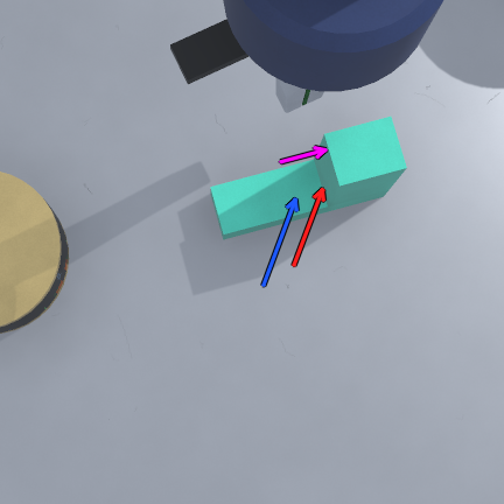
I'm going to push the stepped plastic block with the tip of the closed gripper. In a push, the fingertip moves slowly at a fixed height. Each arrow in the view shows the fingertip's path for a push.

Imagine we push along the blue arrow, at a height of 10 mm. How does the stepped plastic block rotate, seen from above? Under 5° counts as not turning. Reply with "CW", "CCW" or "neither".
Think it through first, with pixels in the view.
The push goes from (263, 285) to (295, 199).
In the view, it goes mostly up.
The center of mass is at (328, 177). Projected to the push's height, it's at (325, 184).
The push's line passes left of the center of mass.
Pushing up, left of the center of mass, turns it clockwise.
Answer: CW
